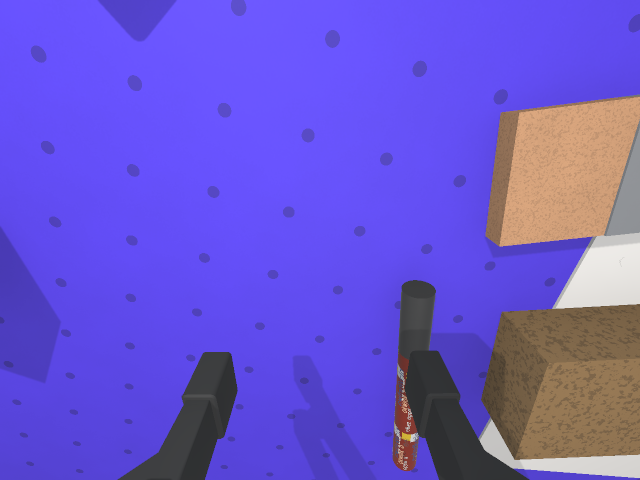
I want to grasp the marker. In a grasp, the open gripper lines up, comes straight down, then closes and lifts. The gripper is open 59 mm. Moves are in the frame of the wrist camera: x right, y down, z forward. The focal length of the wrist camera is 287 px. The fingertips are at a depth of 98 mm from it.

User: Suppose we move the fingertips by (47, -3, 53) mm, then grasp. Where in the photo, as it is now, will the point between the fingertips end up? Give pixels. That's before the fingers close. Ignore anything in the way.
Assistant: (409, 318)

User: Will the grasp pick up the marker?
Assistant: Yes.
